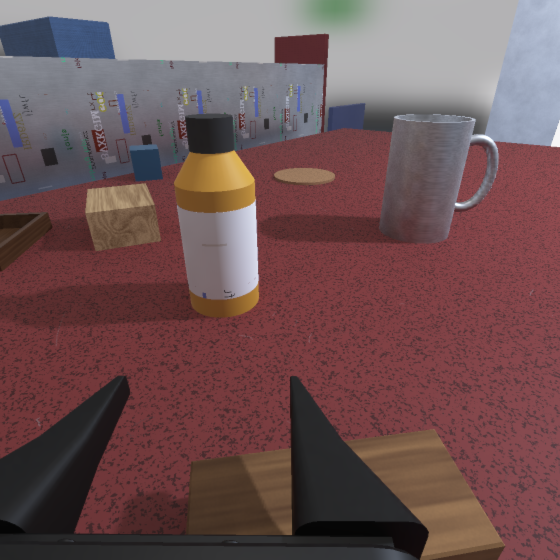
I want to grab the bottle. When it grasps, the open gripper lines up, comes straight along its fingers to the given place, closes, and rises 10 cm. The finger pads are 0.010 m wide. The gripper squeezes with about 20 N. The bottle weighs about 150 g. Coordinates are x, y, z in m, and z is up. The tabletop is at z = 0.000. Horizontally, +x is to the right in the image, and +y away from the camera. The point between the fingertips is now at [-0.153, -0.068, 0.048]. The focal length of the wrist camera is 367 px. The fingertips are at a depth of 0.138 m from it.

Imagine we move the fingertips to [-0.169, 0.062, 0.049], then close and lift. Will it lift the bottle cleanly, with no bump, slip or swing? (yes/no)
yes

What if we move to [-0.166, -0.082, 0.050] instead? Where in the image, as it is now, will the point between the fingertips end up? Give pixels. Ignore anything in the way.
[164, 409]
